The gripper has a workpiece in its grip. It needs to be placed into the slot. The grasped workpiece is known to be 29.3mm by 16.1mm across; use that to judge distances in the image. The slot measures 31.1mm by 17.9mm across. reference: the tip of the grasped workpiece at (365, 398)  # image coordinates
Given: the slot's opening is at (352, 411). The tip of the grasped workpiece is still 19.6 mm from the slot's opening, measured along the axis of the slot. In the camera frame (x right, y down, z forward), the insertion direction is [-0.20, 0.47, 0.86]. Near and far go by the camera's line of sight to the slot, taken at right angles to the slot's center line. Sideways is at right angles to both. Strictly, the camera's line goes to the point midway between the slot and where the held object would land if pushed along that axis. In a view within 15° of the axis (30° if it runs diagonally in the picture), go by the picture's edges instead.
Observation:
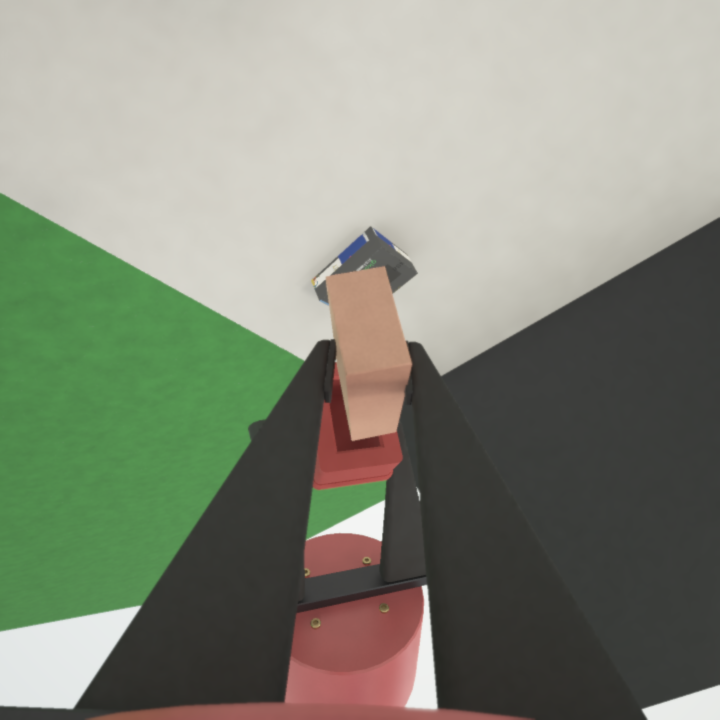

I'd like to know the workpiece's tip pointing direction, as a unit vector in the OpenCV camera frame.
[0.01, 0.43, 0.90]
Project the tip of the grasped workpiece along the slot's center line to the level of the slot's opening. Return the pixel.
(355, 417)
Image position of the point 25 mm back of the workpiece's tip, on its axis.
(365, 371)
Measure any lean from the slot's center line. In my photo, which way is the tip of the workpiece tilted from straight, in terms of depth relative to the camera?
Away from the camera
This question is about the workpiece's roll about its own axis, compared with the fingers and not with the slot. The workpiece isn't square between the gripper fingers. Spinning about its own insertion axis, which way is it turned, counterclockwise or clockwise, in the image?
counterclockwise
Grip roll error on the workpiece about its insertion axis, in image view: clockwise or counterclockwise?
counterclockwise
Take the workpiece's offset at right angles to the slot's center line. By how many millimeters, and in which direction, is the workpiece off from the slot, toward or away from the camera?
2.0 mm toward the camera
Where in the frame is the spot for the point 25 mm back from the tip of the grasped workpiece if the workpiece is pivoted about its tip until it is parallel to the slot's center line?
(382, 368)
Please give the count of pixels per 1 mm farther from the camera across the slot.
2.2
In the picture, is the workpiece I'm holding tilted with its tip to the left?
No
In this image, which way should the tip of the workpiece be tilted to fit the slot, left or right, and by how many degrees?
Left, 9.3 degrees
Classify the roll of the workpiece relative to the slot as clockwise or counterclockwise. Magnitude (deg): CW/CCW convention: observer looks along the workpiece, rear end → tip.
1.2° counterclockwise
